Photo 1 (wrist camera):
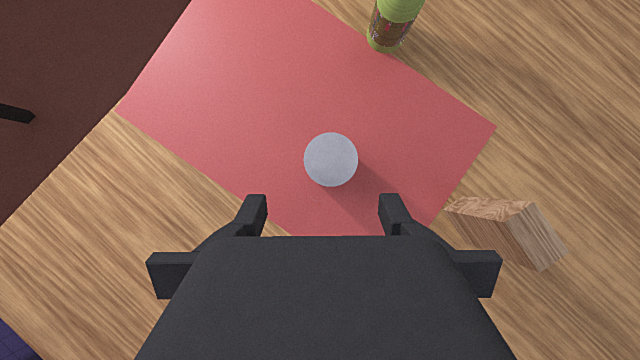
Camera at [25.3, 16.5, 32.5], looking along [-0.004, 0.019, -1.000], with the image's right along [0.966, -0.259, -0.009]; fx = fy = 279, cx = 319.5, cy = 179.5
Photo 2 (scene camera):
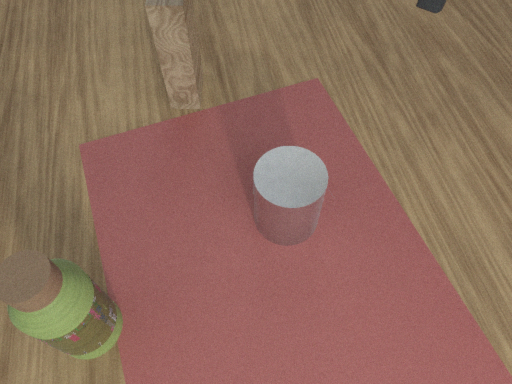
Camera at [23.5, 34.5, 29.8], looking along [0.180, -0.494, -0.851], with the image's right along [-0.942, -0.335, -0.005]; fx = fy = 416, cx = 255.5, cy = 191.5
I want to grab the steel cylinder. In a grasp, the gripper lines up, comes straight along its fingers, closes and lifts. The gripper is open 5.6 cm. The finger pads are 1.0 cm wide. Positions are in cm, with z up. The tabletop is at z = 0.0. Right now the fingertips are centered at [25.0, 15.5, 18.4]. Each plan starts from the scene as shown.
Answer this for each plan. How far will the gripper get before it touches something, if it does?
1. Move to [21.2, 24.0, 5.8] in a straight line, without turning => All the way
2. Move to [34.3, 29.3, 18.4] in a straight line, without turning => All the way
